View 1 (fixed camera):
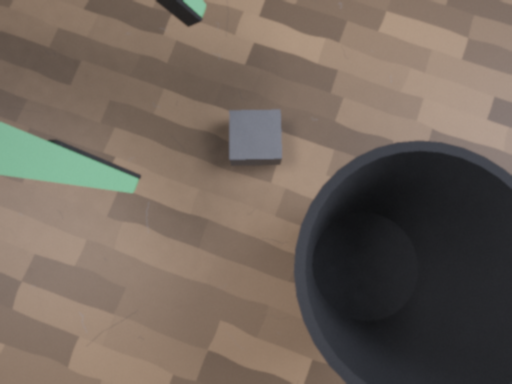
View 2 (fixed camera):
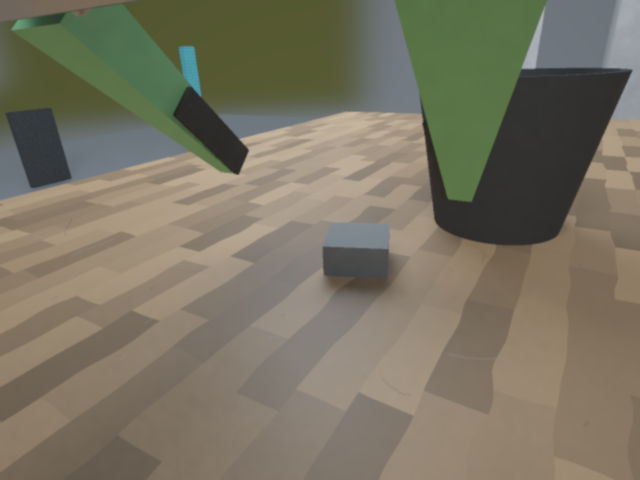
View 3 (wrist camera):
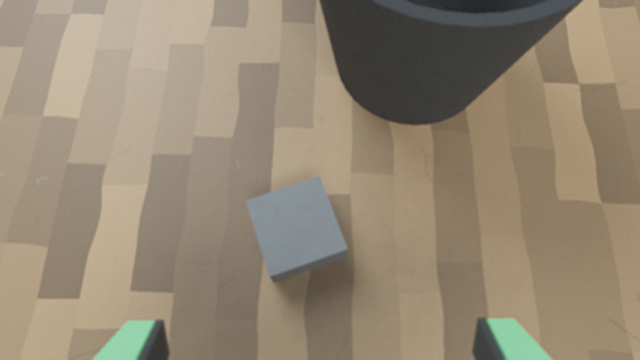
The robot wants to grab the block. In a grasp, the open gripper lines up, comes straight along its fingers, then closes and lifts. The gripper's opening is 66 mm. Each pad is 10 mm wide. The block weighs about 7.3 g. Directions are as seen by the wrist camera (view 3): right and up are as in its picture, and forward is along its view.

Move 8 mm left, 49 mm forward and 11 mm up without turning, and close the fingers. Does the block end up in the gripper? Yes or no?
Yes

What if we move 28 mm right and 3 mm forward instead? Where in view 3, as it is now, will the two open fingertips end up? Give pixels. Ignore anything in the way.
[297, 331] and [595, 330]

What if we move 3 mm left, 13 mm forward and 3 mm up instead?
[174, 304] and [445, 302]
